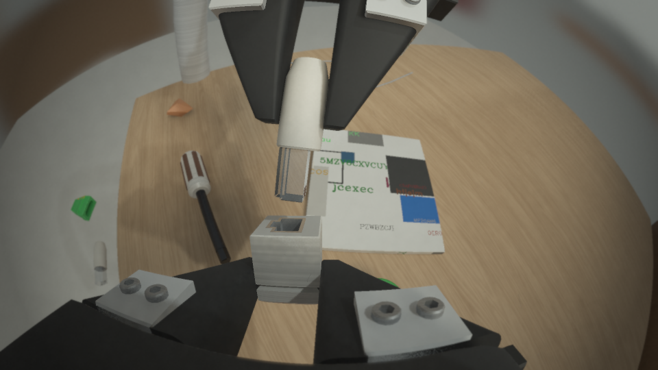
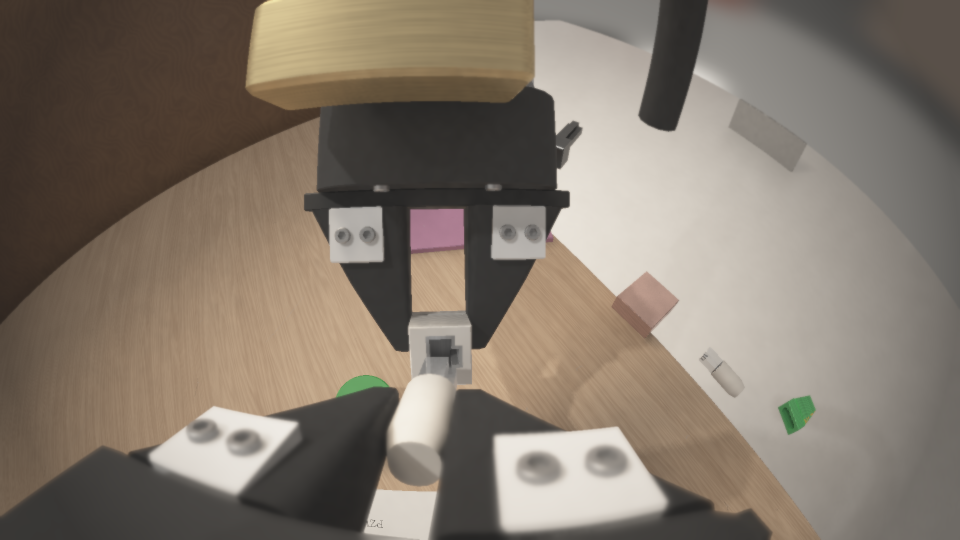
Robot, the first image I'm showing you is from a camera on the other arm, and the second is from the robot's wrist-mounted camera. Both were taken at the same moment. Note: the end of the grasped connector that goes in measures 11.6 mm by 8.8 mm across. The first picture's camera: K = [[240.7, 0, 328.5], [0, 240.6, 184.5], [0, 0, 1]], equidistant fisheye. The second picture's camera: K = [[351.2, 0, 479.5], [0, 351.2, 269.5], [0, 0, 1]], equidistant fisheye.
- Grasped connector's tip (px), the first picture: x=293, y=197
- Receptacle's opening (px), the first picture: x=289, y=224
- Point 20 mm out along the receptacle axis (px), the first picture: x=287, y=158
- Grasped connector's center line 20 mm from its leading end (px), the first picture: x=300, y=132
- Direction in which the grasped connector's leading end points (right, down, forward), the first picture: [-0.12, 0.98, 0.14]
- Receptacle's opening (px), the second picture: x=440, y=357
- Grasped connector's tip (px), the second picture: x=438, y=375
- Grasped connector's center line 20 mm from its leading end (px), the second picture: x=429, y=408
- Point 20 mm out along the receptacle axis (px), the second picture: x=442, y=383
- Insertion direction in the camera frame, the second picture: [-0.13, -0.10, 0.99]
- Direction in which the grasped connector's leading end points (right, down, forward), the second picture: [0.00, -0.12, 0.99]
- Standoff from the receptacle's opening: 7.9 mm
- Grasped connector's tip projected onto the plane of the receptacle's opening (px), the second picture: x=437, y=365
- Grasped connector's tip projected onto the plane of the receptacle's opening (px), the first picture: x=294, y=221
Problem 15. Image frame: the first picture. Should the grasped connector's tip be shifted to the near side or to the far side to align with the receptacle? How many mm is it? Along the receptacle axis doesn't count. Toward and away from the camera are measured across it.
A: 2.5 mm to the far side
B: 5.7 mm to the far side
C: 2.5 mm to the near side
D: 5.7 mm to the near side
C
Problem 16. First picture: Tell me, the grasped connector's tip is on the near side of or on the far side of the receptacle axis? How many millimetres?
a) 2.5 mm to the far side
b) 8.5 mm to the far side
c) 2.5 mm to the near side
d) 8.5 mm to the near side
a
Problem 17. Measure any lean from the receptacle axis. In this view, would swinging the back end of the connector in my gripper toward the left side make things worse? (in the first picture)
No
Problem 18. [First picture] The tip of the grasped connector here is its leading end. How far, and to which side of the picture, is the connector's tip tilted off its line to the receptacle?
7° to the left
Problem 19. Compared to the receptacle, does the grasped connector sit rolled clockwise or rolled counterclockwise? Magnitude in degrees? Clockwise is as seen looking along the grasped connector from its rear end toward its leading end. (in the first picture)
1 degree counterclockwise
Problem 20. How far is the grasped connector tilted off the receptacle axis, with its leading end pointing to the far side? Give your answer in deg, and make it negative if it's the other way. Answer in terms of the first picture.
0
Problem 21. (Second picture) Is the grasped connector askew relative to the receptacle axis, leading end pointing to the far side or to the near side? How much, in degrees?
1 degree to the near side
